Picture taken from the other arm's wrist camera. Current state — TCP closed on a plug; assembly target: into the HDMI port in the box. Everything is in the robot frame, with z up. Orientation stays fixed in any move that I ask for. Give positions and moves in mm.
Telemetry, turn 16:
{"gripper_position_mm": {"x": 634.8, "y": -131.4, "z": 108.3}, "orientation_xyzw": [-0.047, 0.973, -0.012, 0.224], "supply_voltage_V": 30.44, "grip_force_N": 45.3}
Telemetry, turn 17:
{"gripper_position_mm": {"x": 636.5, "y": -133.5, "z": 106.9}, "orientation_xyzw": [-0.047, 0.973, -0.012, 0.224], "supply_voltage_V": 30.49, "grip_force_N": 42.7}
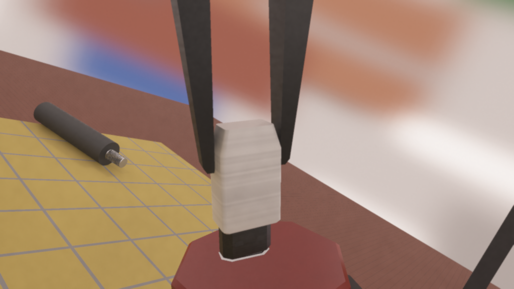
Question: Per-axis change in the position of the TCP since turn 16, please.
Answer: {"x": 1.7, "y": -2.1, "z": -1.4}

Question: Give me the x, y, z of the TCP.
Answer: {"x": 636.5, "y": -133.5, "z": 106.9}
